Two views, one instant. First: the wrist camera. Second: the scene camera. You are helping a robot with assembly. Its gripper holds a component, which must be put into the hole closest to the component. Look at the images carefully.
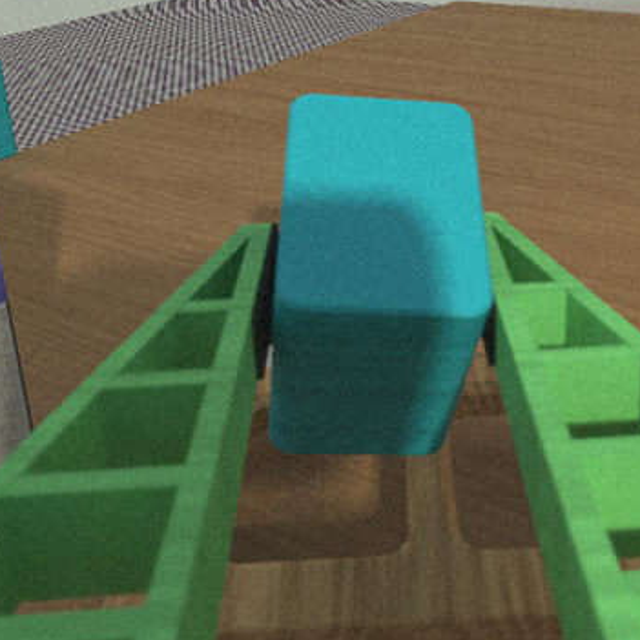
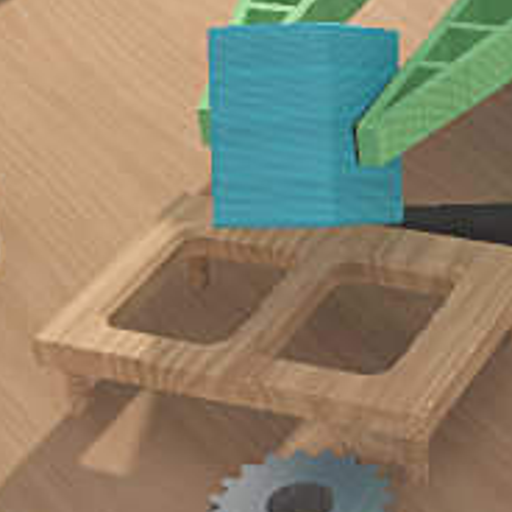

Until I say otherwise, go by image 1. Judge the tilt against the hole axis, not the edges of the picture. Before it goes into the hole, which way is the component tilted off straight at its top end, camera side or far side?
Camera side

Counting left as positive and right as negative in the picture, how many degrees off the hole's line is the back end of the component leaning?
-6.4°

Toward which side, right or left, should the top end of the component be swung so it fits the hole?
left

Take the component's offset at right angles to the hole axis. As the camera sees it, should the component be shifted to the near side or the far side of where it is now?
the near side

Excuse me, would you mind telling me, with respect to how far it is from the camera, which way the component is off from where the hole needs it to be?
Too far from the camera

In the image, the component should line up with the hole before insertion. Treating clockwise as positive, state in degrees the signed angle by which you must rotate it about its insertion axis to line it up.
+2.1°

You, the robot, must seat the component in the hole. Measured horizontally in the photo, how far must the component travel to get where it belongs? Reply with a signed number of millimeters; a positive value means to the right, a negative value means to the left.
-8 mm

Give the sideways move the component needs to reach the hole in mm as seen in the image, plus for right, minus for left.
-8 mm

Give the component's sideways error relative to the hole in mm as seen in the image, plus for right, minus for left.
+8 mm
